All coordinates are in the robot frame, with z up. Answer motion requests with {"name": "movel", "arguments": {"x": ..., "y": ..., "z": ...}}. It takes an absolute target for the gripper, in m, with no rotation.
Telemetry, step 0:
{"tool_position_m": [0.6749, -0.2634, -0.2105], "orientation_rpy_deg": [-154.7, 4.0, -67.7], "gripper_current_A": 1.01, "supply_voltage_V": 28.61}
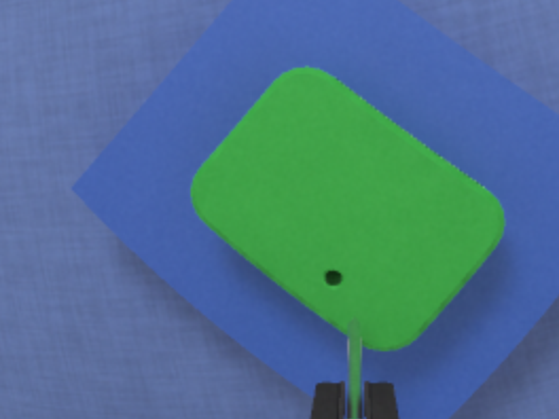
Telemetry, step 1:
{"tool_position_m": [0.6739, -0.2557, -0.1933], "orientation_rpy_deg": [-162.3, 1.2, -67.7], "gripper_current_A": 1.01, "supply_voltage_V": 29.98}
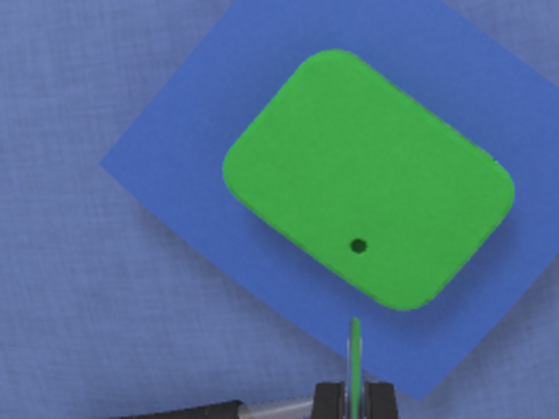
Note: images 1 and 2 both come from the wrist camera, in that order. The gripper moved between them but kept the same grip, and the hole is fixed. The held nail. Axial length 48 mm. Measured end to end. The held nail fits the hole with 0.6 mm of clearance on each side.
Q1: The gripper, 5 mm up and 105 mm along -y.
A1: {"name": "movel", "arguments": {"x": 0.6739, "y": -0.3607, "z": -0.1883}}
